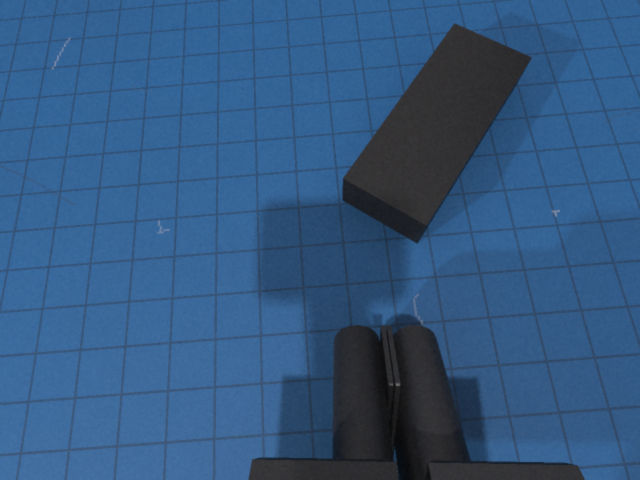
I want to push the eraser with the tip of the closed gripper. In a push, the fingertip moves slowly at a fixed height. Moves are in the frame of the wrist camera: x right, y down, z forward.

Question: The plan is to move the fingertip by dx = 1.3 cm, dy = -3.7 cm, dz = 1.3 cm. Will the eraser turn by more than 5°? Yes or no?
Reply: No
